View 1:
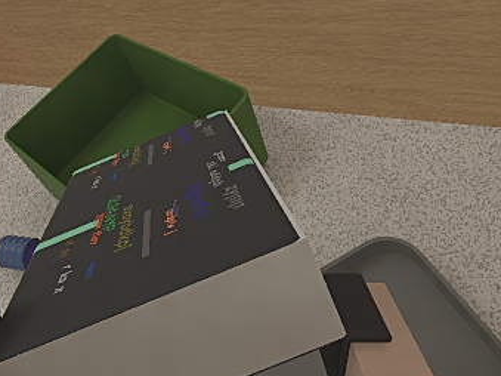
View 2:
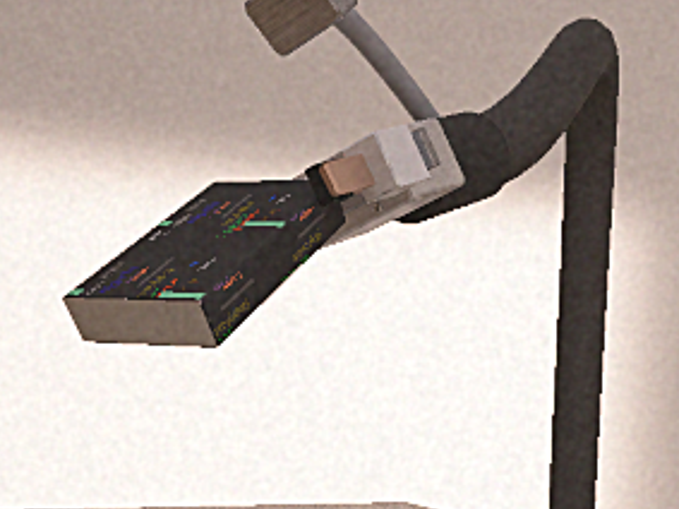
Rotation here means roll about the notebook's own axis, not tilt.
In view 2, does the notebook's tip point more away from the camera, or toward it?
Toward

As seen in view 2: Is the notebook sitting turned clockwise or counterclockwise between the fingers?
Clockwise

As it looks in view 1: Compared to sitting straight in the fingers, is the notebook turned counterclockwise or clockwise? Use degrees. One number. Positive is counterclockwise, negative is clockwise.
23

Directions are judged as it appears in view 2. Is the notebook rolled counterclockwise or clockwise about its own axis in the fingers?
Clockwise
